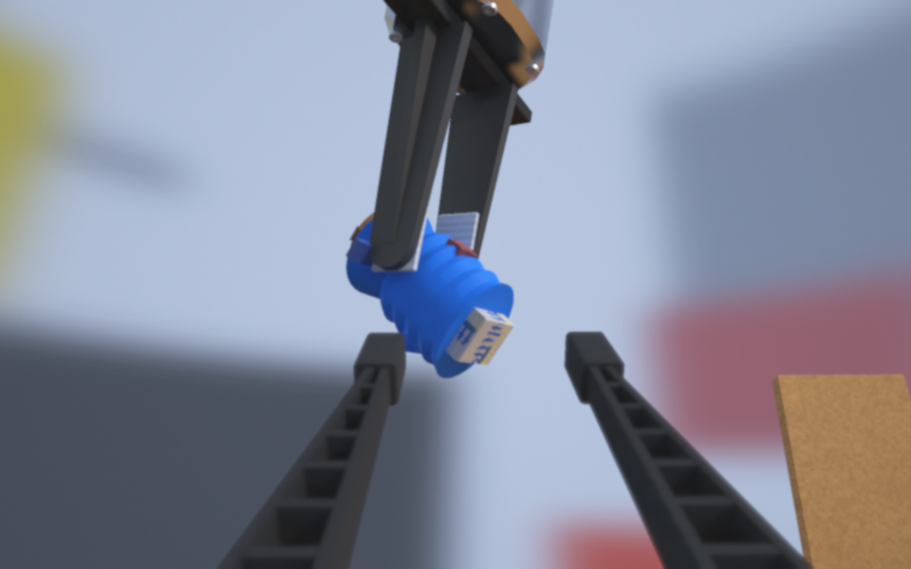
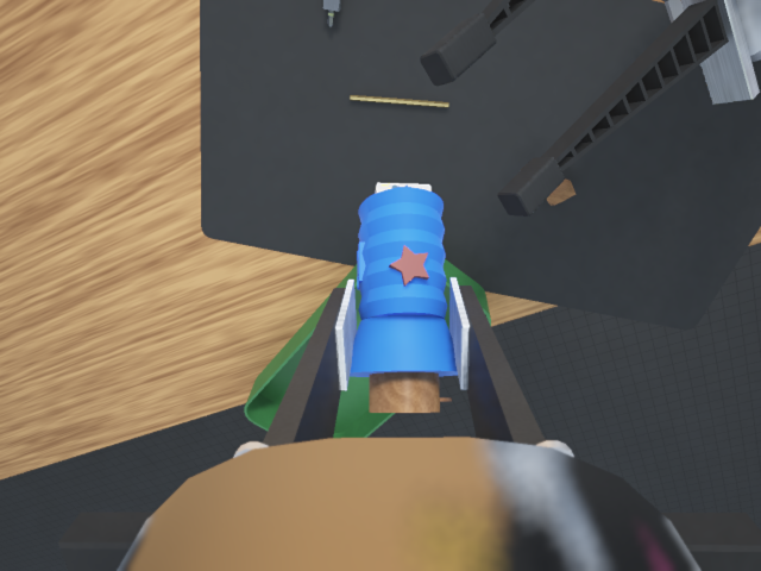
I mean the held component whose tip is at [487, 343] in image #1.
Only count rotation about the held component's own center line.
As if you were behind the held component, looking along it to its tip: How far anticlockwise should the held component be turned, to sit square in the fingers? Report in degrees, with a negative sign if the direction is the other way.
8
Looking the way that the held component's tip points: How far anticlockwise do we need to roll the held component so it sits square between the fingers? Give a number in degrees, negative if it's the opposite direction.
8
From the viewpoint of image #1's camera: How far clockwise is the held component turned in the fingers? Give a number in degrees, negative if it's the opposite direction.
-8
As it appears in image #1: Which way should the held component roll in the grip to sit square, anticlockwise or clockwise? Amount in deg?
8 degrees clockwise
